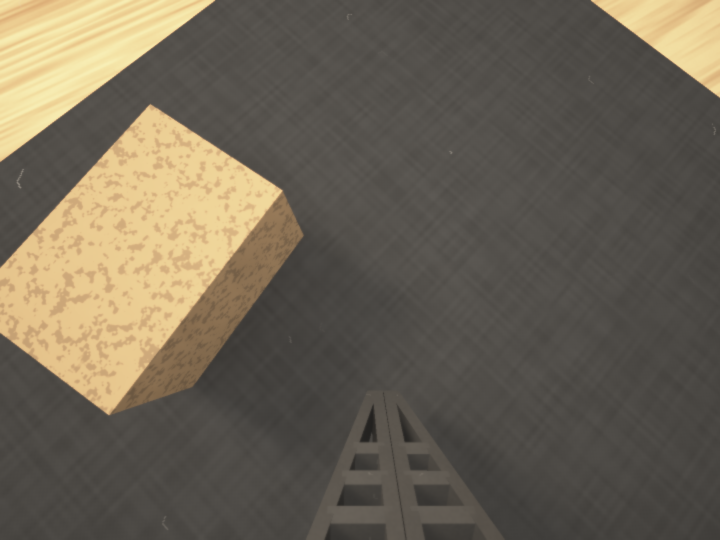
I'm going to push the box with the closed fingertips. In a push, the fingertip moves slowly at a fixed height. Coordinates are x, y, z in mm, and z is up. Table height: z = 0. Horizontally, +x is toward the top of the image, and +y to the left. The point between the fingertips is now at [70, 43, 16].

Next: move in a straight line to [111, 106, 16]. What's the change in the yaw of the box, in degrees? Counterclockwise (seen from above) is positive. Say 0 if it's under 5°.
0
